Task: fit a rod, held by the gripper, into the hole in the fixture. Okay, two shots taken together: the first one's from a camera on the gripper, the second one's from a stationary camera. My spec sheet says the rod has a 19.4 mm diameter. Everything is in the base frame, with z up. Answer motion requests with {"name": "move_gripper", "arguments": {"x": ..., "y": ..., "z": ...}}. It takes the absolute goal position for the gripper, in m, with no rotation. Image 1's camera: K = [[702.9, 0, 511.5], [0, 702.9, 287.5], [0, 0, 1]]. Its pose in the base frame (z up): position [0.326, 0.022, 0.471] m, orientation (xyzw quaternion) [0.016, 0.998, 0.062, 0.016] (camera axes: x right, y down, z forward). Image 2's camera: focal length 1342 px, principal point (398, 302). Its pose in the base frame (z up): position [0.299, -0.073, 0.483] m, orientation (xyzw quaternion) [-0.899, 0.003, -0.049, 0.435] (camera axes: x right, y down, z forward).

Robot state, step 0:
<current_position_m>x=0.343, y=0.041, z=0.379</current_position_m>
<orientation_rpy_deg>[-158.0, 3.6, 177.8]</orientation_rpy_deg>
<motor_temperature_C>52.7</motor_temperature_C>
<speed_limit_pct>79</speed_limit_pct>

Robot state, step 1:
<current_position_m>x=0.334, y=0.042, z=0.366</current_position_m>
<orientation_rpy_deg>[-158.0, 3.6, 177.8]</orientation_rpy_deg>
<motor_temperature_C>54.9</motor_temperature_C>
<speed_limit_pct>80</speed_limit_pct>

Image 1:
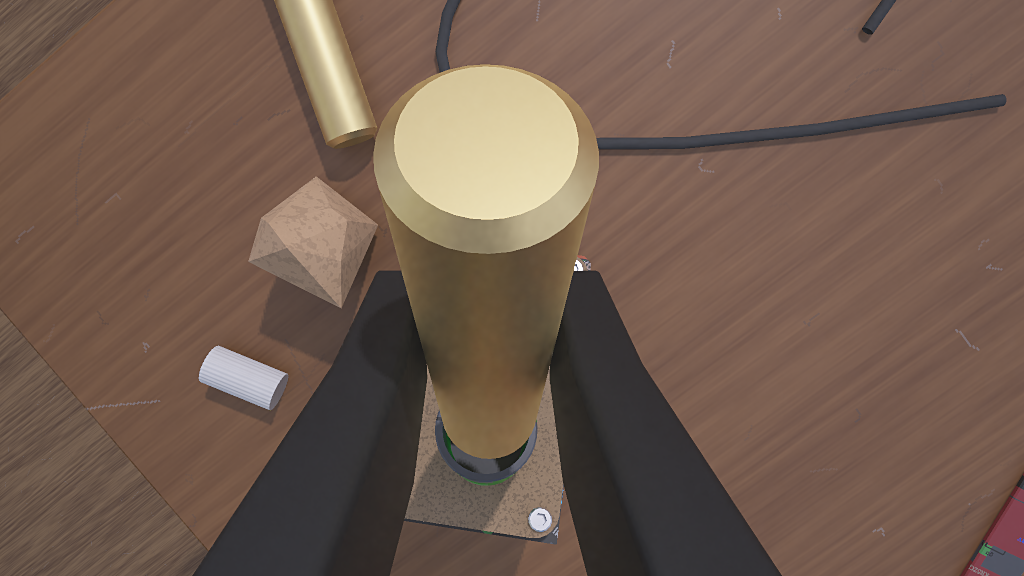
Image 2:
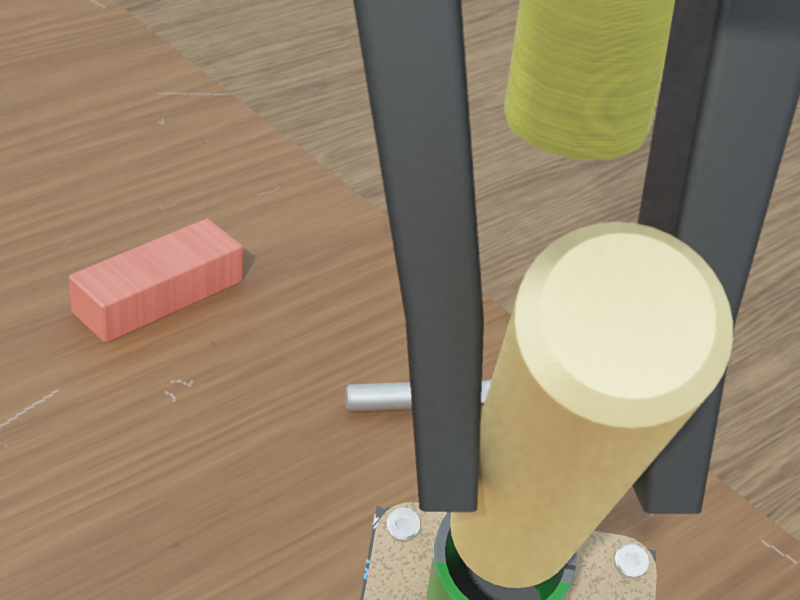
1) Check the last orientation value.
[-158.0, 3.6, 177.8]
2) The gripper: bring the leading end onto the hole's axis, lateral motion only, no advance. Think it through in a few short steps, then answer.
Now at x=0.334, y=0.042, z=0.366
Move by x=0.001, y=0.001, z=0.001
x: 0.334 + 0.001 = 0.335
y: 0.042 + 0.001 = 0.043
z: 0.366 + 0.001 = 0.367
Final answer: {"name": "move_gripper", "arguments": {"x": 0.335, "y": 0.043, "z": 0.367}}
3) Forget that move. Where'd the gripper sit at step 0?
x=0.343, y=0.041, z=0.379
